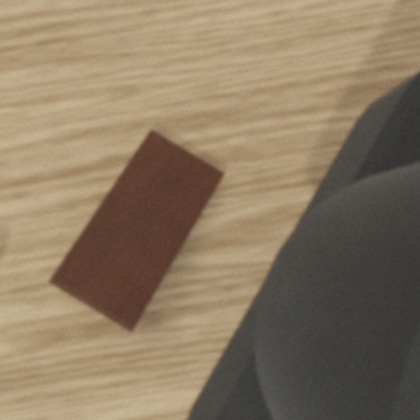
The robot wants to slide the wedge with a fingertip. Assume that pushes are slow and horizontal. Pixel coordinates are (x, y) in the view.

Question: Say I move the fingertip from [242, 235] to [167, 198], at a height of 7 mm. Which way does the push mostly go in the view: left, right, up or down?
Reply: left

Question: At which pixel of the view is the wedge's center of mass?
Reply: [130, 245]

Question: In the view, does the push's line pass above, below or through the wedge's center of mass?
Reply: Above it

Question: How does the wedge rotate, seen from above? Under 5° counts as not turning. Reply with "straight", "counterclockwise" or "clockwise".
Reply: counterclockwise
